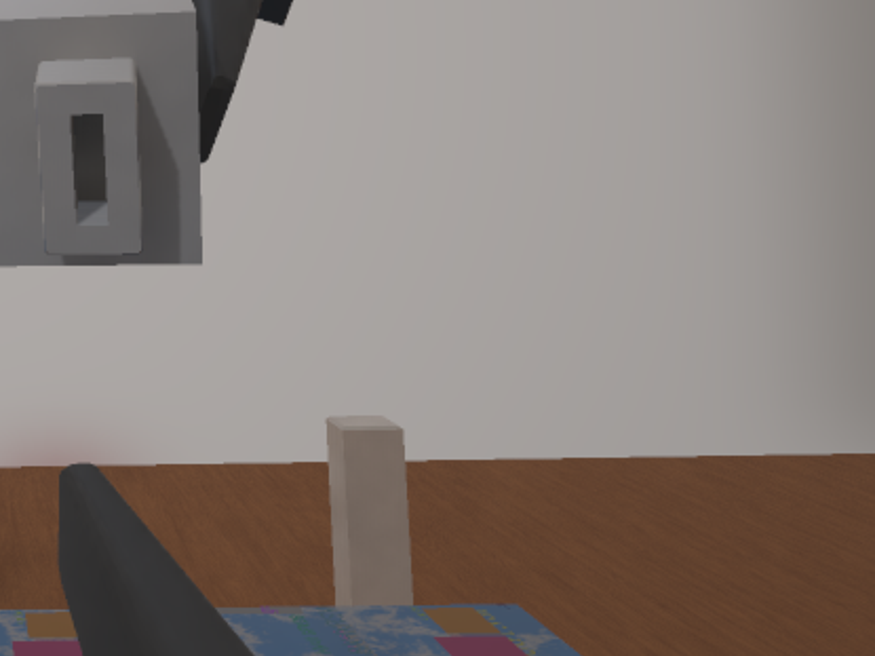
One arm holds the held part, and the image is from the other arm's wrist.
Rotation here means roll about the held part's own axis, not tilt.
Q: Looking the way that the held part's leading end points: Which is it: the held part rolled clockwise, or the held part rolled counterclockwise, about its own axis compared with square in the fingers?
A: clockwise
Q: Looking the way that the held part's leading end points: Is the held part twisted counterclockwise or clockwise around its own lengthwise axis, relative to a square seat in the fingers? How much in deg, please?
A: clockwise, 20°
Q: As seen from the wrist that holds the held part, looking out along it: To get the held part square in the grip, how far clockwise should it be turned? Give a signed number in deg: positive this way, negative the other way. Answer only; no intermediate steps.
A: -20
